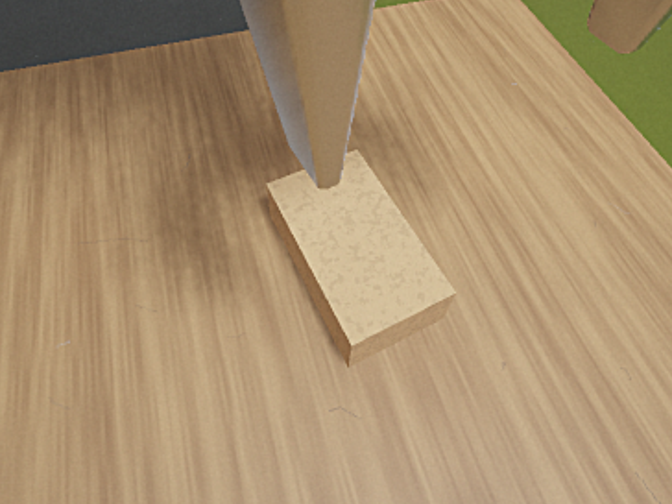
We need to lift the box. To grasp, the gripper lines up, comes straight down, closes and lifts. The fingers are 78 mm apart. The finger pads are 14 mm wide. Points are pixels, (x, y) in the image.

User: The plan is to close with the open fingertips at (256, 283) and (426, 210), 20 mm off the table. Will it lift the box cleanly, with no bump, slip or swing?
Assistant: Yes
